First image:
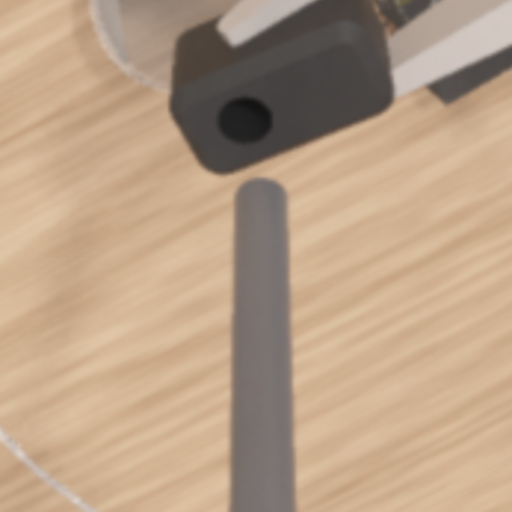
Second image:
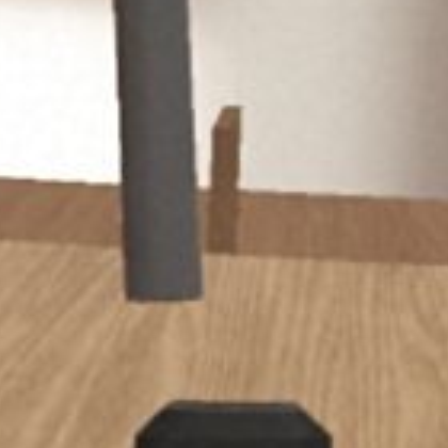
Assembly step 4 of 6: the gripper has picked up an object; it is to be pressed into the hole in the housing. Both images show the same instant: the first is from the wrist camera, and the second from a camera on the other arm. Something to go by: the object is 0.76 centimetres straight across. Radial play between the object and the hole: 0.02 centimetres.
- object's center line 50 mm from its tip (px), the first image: (262, 474)
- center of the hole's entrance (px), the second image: (238, 403)

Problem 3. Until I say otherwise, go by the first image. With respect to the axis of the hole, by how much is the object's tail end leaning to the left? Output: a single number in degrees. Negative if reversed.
0.1
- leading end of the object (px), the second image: (164, 300)
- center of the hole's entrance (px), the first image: (245, 120)

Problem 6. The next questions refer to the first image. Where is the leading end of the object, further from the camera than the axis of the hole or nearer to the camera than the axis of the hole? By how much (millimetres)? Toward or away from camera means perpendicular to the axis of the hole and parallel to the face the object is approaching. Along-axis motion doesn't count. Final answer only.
further, 6.8 mm
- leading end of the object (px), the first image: (261, 199)
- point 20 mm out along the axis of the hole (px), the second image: (239, 193)
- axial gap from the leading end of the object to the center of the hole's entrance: 9.8 mm
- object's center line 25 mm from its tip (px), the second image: (152, 43)
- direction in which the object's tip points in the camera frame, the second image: [0.06, 0.97, -0.25]
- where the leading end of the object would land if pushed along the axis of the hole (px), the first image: (260, 160)

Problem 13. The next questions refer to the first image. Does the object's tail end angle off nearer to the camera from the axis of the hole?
no

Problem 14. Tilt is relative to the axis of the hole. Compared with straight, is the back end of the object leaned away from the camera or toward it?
Away from the camera
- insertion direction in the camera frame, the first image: [-0.02, -0.61, 0.79]
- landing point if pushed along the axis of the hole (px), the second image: (163, 402)

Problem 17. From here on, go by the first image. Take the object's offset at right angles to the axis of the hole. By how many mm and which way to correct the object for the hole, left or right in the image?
2.3 mm left

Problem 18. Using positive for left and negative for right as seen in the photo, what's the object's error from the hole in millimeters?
-2.3 mm
